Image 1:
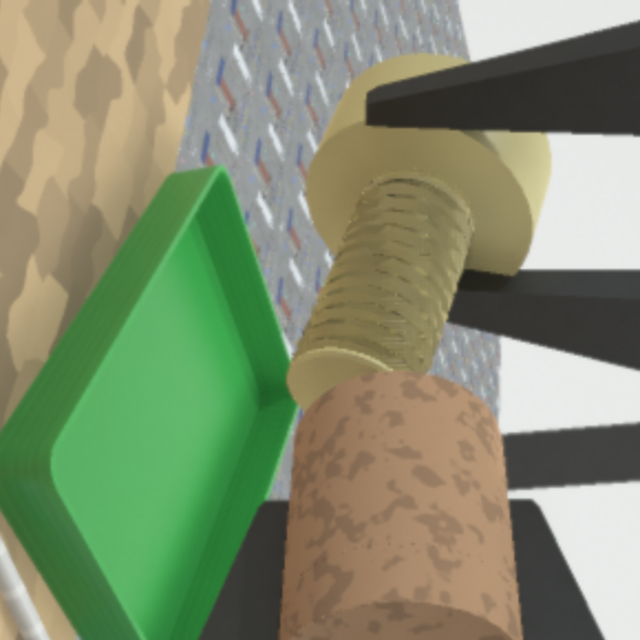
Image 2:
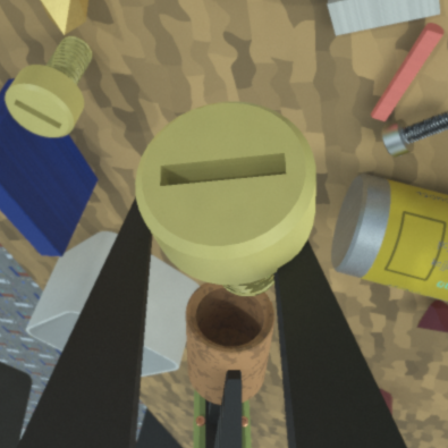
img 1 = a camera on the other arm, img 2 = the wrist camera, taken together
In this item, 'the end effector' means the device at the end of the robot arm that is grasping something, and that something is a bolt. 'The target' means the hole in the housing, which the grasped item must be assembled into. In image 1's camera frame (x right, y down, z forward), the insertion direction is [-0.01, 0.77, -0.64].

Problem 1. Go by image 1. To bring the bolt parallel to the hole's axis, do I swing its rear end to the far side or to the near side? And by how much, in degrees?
10° to the far side

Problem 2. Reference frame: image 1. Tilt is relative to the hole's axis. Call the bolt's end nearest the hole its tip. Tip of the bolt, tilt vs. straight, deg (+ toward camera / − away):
-10°

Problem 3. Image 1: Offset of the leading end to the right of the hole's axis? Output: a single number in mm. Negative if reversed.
-7

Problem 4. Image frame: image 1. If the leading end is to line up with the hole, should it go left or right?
right

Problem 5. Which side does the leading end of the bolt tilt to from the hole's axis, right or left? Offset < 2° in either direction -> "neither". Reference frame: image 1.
left

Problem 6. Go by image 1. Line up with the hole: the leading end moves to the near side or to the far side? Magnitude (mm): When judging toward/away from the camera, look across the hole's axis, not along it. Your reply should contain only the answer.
5 mm to the near side

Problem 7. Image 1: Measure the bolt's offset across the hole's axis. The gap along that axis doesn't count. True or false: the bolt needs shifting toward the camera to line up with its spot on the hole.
True

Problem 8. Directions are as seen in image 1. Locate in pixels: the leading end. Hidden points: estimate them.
(348, 399)

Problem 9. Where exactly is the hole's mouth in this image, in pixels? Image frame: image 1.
(397, 448)

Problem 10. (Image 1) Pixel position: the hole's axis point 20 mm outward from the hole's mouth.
(396, 349)

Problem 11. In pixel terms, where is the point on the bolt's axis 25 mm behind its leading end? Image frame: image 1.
(395, 275)

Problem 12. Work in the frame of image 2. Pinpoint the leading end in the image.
(247, 265)

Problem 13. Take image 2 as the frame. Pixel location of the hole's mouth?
(230, 312)

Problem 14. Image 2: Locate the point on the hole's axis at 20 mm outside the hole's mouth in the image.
(232, 273)

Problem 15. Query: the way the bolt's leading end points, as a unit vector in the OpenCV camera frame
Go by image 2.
[0.17, 0.46, 0.87]

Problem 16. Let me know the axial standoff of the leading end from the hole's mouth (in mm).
15

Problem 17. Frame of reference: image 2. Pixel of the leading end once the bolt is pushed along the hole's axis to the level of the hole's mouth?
(244, 294)

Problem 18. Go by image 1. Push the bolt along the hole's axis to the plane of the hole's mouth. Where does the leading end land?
(346, 473)

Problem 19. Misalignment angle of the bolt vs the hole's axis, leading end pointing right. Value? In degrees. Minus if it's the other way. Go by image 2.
8

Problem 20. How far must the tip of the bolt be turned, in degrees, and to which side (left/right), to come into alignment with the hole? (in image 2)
8 degrees, left
